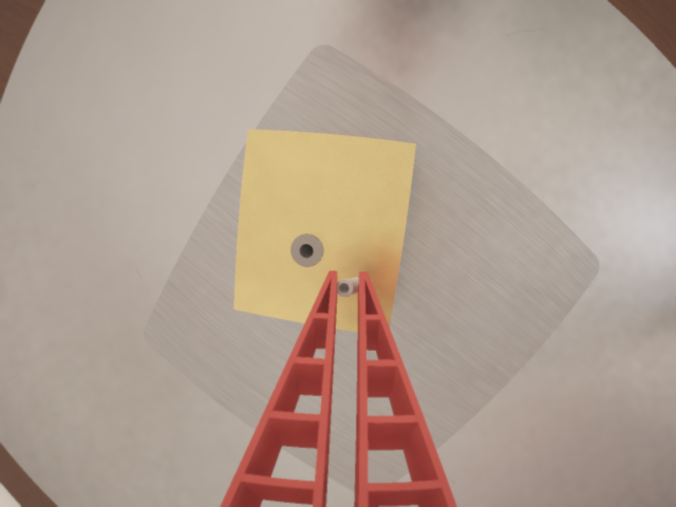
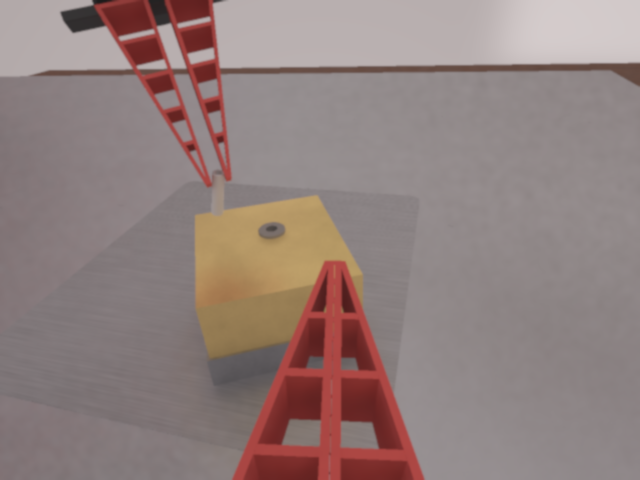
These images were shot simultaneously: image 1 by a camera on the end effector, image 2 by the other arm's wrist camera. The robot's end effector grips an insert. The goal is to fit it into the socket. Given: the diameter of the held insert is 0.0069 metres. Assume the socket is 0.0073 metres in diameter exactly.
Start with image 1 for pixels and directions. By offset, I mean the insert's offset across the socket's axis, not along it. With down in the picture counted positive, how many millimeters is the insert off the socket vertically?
13 mm
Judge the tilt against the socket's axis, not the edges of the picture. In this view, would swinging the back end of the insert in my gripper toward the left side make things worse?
Yes
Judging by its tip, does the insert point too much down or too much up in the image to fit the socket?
down
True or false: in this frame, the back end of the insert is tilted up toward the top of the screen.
True
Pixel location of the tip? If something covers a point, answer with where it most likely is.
[362, 283]
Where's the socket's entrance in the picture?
[306, 250]
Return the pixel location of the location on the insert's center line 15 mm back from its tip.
[353, 286]
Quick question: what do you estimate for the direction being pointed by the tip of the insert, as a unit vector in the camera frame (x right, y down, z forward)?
[0.32, 0.03, 0.95]
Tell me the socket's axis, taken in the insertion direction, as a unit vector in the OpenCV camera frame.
[0.15, -0.17, 0.97]
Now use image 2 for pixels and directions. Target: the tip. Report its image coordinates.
[217, 212]
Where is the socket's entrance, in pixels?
[271, 228]
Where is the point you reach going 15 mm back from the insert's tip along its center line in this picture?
[218, 192]
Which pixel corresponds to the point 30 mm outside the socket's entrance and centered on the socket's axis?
[265, 184]
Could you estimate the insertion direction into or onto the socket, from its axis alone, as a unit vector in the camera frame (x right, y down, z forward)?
[0.05, 0.84, 0.54]
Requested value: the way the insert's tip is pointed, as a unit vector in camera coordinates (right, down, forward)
[-0.18, 0.76, 0.62]
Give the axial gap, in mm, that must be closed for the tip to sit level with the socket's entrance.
12 mm
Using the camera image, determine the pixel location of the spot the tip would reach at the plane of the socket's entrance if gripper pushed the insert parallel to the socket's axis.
[221, 229]
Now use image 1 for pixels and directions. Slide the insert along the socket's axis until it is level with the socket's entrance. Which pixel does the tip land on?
[364, 277]
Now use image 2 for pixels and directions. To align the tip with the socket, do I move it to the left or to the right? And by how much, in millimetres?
31 mm right
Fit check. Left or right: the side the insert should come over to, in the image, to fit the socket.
Right
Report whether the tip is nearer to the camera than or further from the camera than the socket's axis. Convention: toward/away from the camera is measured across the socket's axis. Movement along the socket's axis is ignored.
Further
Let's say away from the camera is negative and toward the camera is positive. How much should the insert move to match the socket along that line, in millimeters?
+9 mm
